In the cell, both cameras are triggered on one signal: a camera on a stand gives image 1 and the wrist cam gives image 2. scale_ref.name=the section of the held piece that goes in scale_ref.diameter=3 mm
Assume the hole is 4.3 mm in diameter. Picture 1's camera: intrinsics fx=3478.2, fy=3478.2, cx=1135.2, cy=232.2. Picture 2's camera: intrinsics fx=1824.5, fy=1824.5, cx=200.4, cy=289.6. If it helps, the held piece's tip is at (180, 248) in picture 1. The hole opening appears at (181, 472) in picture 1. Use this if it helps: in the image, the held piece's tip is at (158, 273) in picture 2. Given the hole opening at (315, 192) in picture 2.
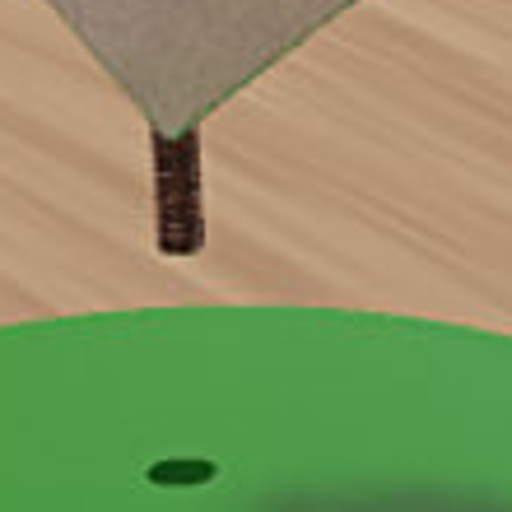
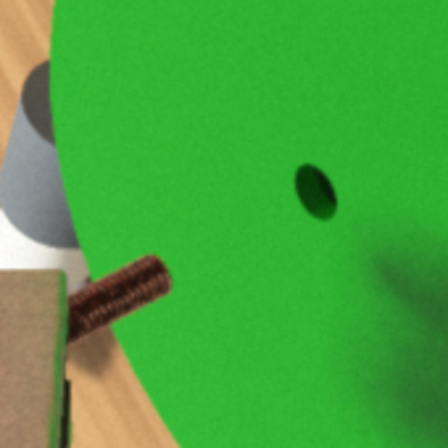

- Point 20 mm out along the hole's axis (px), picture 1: (167, 165)
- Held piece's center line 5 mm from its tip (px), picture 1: (176, 170)
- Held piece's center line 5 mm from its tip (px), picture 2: (98, 304)
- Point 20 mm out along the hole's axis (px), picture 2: (90, 309)
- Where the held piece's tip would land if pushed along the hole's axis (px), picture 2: (319, 189)
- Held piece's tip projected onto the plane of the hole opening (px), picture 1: (190, 469)
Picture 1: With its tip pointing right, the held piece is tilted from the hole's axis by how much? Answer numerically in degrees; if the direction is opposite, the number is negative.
1
